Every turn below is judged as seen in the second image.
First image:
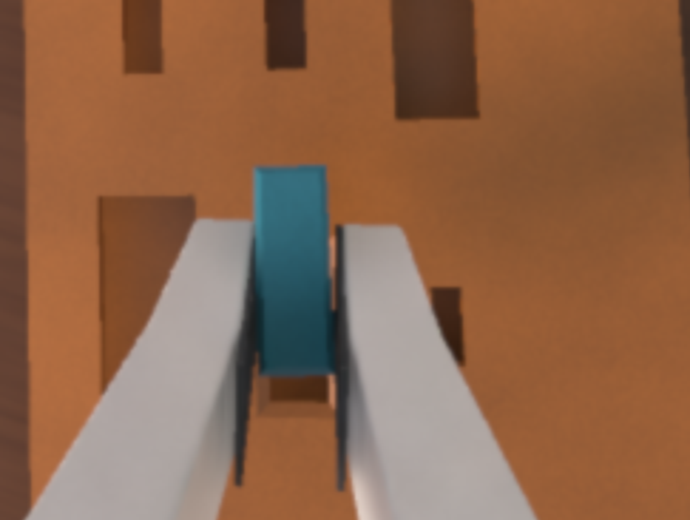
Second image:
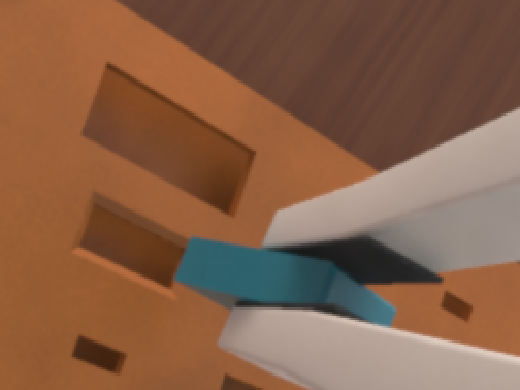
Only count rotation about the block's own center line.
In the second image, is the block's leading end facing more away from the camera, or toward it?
Away
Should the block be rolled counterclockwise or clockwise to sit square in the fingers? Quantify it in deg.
3.7° clockwise
